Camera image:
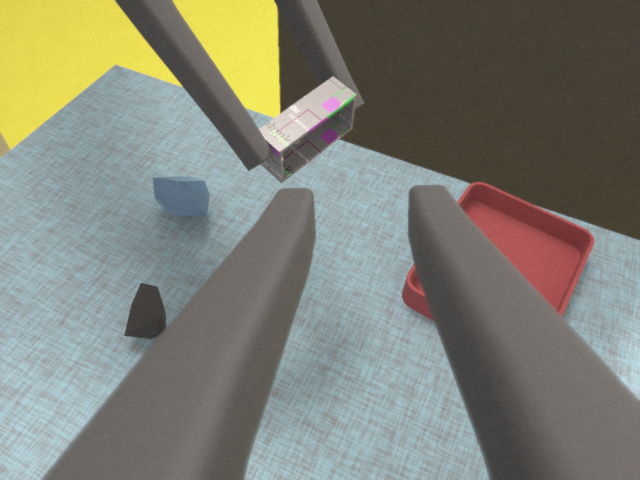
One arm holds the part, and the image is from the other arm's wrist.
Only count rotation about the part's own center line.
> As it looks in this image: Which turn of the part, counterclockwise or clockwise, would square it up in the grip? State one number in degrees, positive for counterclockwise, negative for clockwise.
-12

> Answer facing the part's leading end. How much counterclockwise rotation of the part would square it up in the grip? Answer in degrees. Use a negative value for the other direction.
-12

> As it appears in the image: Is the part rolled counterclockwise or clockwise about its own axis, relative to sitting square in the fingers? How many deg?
12 deg counterclockwise

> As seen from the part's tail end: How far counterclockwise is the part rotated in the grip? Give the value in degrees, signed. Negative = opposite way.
-12
